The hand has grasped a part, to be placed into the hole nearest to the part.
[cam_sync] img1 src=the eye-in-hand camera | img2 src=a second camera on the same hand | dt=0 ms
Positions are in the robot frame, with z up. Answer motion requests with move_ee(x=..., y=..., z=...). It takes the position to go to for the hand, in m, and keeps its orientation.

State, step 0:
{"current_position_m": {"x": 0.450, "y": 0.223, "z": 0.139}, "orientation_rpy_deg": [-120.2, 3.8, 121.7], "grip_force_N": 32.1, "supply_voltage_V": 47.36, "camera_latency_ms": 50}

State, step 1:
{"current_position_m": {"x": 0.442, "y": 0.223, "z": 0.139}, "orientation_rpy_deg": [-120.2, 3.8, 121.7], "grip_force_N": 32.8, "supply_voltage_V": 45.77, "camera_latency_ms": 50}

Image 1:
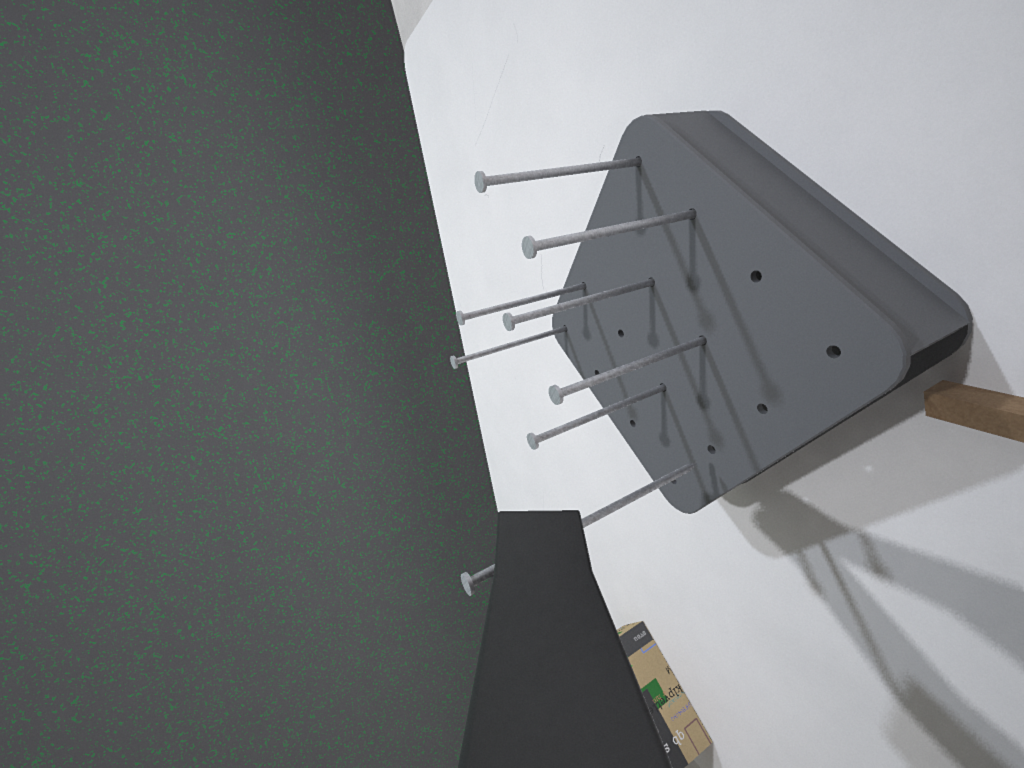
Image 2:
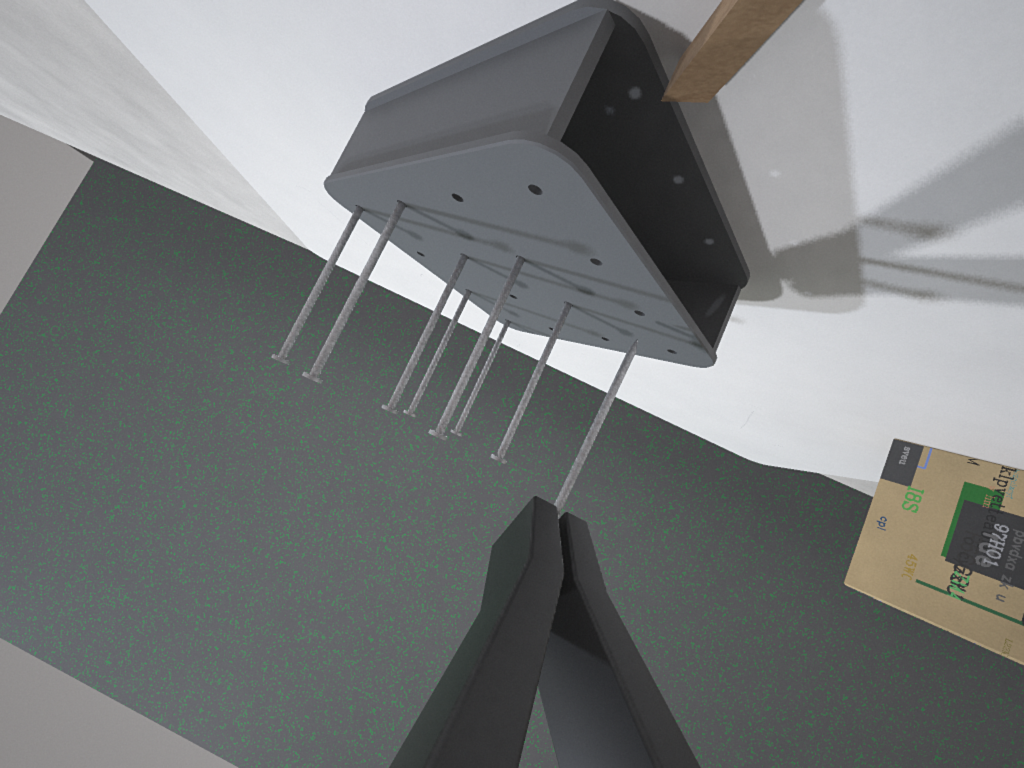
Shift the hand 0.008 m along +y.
move_ee(x=0.442, y=0.231, z=0.139)
